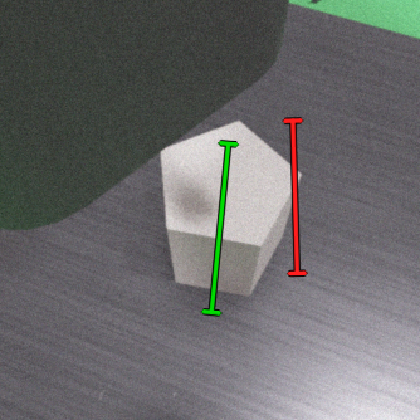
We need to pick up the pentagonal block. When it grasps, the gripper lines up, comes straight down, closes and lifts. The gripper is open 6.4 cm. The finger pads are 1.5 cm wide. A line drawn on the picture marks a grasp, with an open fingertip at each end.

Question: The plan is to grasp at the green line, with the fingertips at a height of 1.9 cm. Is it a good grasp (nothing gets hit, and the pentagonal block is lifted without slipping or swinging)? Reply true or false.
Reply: true
